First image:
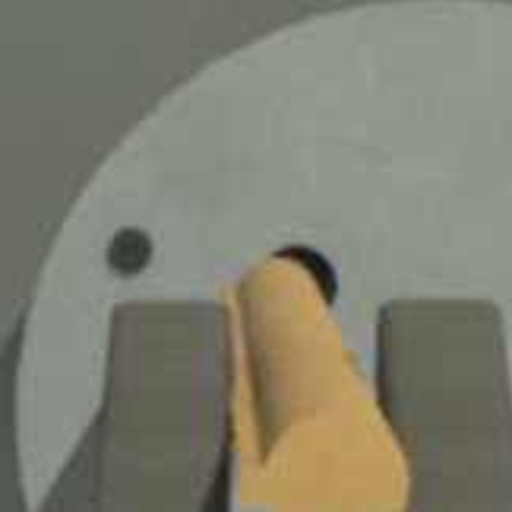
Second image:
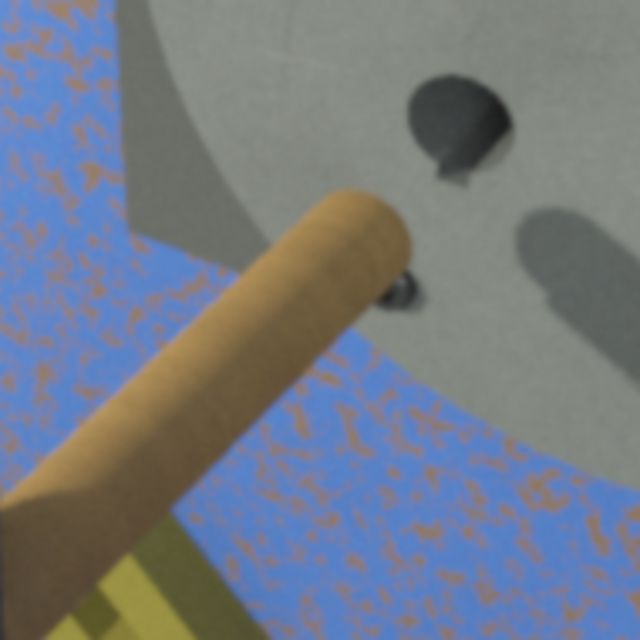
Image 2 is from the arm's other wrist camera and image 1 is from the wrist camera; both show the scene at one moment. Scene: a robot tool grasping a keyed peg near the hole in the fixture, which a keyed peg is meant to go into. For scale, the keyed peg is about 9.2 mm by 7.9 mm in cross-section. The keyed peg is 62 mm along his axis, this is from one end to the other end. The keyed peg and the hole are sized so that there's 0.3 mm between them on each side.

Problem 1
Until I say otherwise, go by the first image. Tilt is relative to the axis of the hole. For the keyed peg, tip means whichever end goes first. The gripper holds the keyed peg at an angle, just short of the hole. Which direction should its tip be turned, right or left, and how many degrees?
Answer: Right, 4 degrees
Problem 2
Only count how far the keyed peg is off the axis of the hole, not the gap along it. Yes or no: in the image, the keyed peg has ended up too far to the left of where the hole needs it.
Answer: Yes
